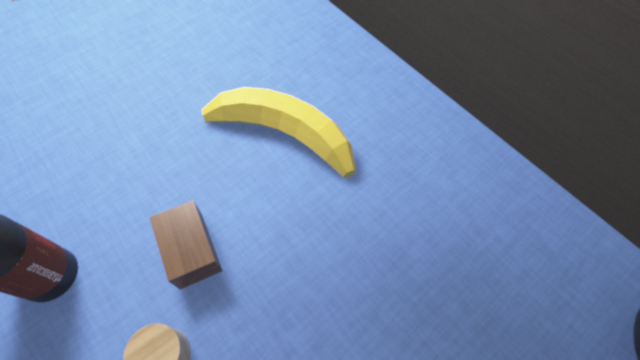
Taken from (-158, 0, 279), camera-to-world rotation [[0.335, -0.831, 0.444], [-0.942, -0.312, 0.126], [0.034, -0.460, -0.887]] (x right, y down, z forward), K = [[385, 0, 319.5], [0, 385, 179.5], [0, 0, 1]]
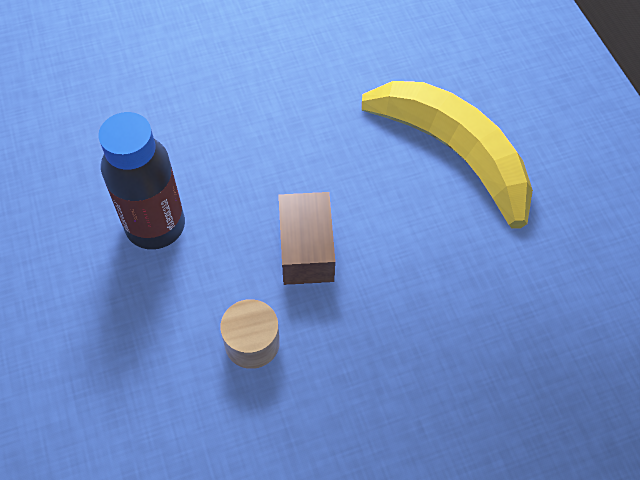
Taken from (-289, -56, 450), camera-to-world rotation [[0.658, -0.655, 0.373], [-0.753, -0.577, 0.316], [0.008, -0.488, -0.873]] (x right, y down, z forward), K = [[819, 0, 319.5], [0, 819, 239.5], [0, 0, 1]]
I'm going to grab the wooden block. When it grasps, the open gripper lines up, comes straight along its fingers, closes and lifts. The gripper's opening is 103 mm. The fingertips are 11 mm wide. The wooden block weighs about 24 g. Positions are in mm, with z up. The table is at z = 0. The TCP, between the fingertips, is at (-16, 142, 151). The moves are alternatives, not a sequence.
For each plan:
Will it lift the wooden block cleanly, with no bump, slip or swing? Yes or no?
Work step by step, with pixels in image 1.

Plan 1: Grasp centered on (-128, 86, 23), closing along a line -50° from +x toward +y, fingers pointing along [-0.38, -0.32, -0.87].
Open fingertips: (117, 310) and (274, 254)
Their height above the table: 23 mm
Way in: clear.
The fingers overlap it by 8 mm from their tips.
They only catch its edge, so the first finger pushes it aside.
Answer: No

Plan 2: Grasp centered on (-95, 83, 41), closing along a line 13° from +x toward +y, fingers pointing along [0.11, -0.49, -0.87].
Open fingertips: (198, 310) and (237, 160)
Their height above the table: 41 mm
Way in: clear.
Between the pads: nothing. They close 23 mm to the side of it.
Answer: No

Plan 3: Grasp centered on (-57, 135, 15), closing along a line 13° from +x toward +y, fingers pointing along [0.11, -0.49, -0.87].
Open fingertips: (165, 237) and (203, 119)
Their height above the table: 15 mm
Way in: a finger hits the wooden block at (153, 231).
Answer: No

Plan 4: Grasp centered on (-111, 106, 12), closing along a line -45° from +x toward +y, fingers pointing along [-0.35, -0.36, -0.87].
Open fingertips: (112, 284) and (256, 224)
Their height above the table: 12 mm
Way in: clear.
The fingers overlap it by 20 mm from their tips.
Width at the pads: 30 mm
Once gripped, the pads press on it head-on.
Weight: about 24 g
Center of mass: (186, 244)
The pads can hold that.
Answer: Yes

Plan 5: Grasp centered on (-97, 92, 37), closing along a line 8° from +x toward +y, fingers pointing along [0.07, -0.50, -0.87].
Open fingertips: (177, 308) and (231, 162)
Their height above the table: 37 mm
Way in: clear.
Between the pads: nothing. They close 9 mm short of it.
Answer: No
